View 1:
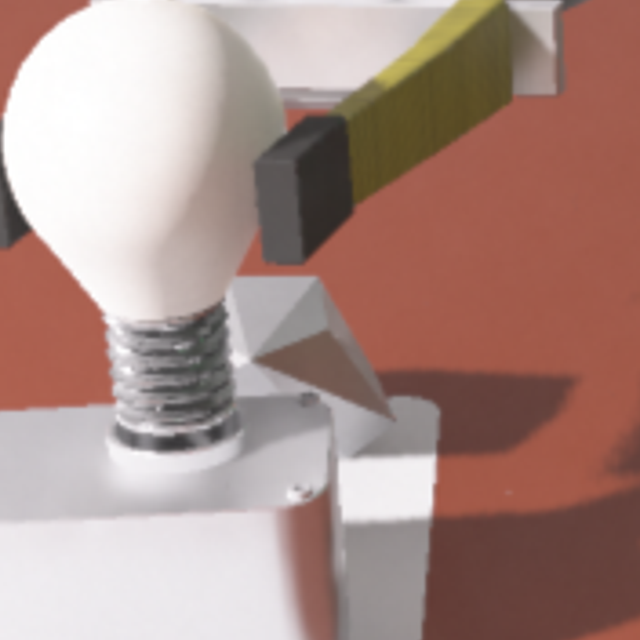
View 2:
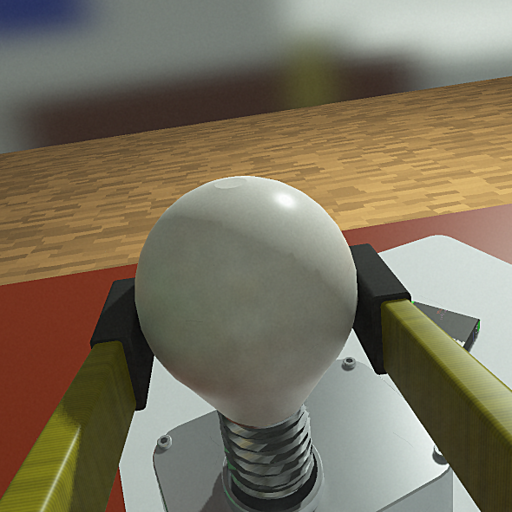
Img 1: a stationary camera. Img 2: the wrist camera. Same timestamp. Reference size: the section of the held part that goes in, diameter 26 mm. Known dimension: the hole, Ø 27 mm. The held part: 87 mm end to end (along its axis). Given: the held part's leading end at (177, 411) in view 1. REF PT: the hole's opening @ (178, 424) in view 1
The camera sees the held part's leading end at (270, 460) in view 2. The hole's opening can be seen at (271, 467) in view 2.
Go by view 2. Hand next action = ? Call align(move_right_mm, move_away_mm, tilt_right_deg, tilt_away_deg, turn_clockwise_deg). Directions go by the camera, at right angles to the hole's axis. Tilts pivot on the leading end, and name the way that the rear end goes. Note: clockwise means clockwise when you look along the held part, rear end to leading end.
align(0.0, 0.2, 0, 0, 0)
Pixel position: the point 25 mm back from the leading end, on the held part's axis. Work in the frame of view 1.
(164, 300)
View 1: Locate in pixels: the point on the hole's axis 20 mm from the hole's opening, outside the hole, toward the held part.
(168, 335)
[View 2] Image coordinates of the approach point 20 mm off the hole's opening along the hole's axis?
(263, 413)
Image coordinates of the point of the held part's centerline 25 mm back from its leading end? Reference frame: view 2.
(260, 391)
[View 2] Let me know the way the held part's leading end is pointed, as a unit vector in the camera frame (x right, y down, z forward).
[0.14, 0.95, 0.28]
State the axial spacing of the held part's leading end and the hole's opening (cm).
0.28
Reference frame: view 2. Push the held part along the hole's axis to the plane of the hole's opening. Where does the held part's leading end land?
(271, 467)
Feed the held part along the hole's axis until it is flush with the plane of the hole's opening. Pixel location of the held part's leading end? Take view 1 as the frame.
(178, 423)
